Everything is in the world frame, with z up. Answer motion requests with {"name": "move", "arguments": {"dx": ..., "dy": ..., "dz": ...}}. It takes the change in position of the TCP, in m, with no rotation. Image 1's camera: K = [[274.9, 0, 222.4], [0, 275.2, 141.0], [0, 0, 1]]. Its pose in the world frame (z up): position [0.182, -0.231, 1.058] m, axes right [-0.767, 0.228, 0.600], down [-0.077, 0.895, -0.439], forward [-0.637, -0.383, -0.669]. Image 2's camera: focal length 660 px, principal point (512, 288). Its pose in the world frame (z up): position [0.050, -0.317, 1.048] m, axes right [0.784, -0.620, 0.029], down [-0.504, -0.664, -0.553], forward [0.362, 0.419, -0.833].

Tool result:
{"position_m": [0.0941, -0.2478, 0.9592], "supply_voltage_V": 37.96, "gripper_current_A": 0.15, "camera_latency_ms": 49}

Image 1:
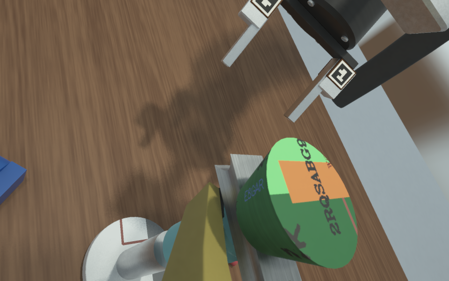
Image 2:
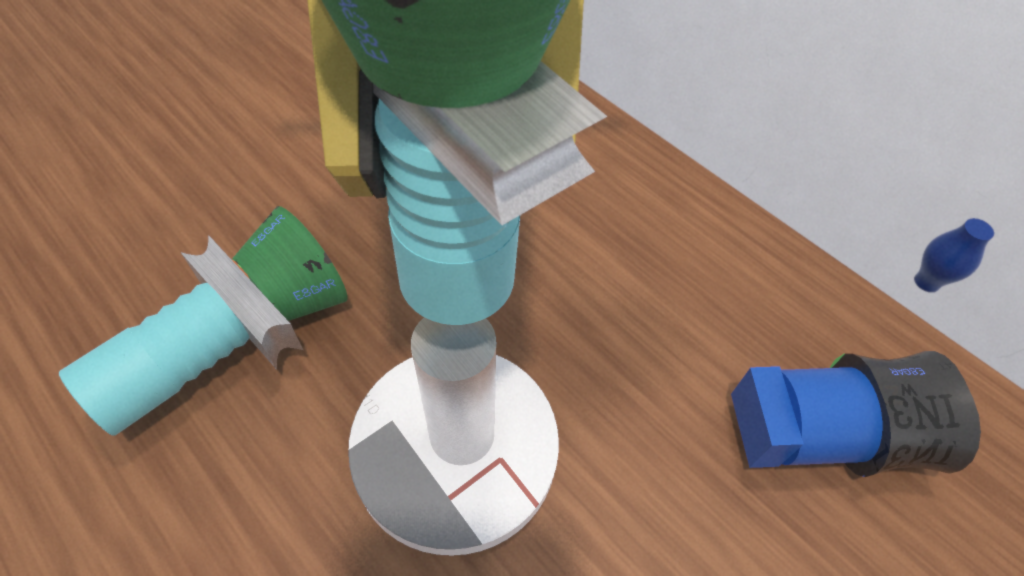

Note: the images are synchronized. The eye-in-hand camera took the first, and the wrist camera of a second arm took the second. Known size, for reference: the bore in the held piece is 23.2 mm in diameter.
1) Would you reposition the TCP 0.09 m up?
{"name": "move", "arguments": {"dx": 0.0000, "dy": 0.0000, "dz": 0.0900}}
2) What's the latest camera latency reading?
49 ms
